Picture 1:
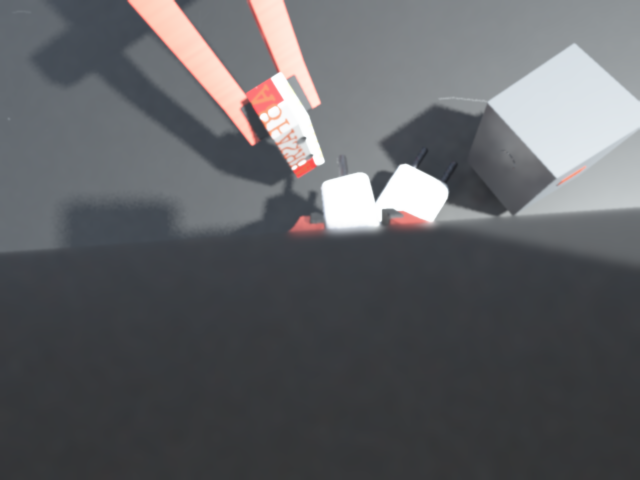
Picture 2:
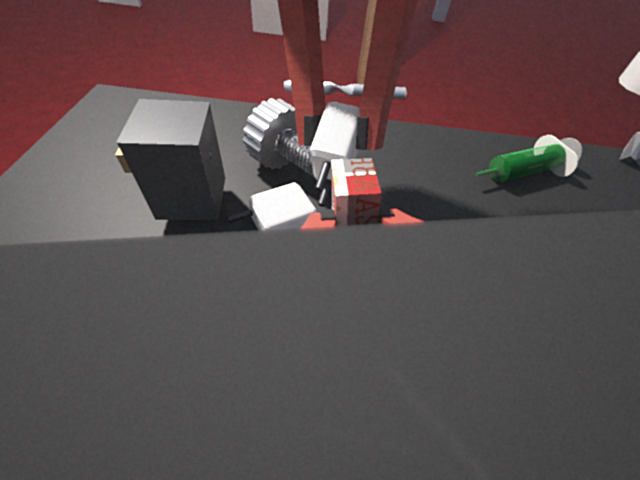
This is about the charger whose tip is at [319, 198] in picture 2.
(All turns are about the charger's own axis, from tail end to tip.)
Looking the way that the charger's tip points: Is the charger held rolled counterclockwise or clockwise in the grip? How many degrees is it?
15 degrees counterclockwise
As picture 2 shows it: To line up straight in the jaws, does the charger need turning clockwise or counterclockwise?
counterclockwise
